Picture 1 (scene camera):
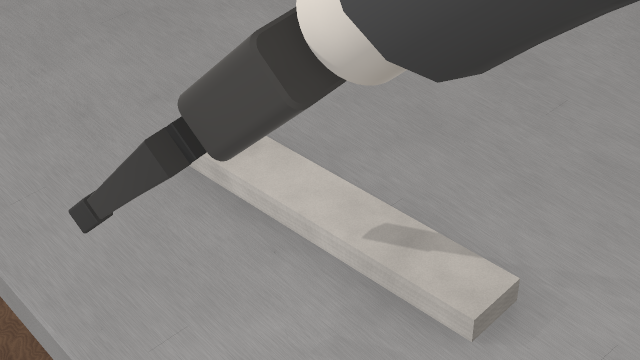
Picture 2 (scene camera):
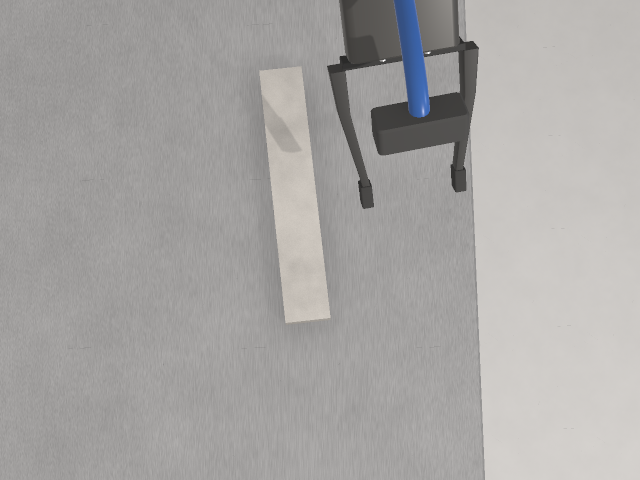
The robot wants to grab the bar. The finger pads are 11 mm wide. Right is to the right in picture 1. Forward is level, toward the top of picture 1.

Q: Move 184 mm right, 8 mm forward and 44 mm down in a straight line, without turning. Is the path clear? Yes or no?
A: Yes
